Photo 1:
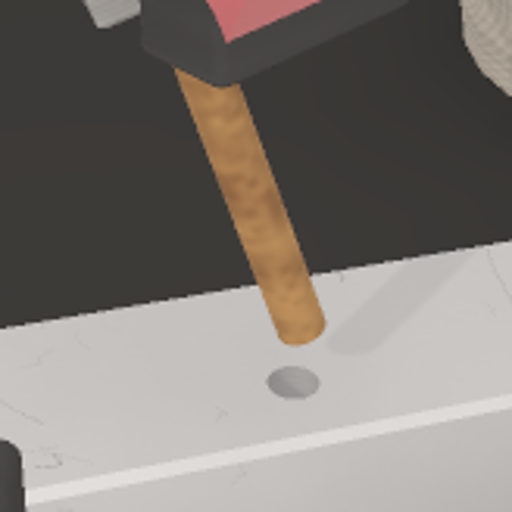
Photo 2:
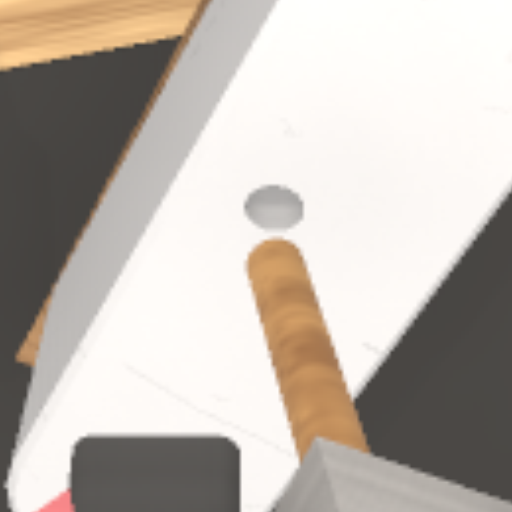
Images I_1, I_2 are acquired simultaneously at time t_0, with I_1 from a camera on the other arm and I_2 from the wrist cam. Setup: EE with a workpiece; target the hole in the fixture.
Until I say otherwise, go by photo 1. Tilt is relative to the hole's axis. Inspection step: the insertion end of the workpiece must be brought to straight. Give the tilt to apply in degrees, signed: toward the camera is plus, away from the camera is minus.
3°

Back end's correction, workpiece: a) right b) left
a

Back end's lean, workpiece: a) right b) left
b

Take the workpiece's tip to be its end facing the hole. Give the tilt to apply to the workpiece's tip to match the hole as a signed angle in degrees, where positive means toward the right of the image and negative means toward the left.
-19°

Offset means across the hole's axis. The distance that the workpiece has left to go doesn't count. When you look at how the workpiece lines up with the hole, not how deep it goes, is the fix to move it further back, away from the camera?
No

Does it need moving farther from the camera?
No.

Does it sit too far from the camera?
Yes.
